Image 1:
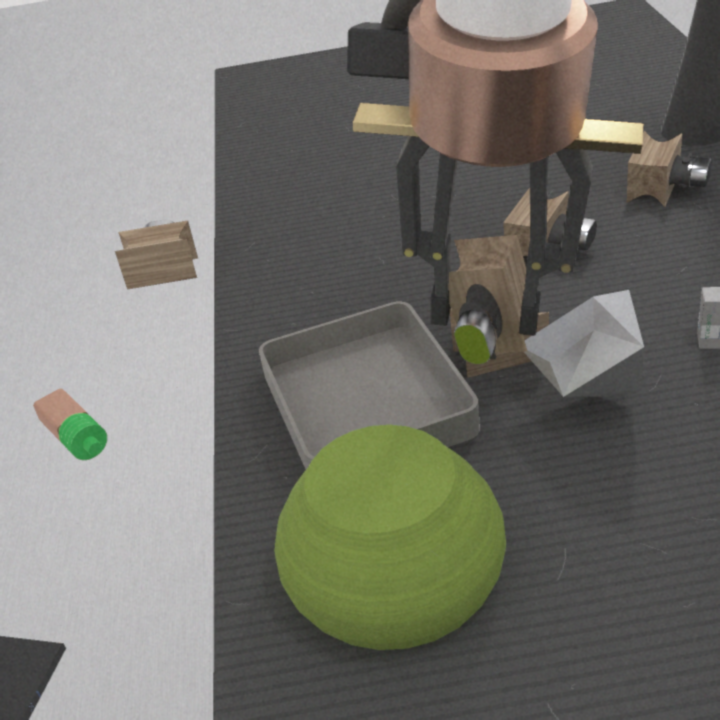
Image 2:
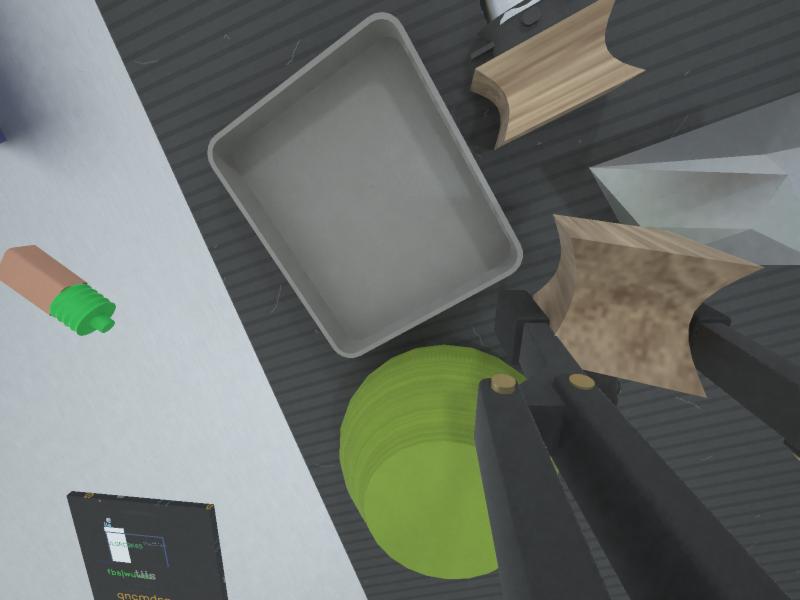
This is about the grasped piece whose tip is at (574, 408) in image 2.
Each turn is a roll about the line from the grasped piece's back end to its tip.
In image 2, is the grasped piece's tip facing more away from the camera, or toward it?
Away
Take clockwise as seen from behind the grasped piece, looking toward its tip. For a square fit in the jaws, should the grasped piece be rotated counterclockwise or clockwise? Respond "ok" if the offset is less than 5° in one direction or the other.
Counterclockwise
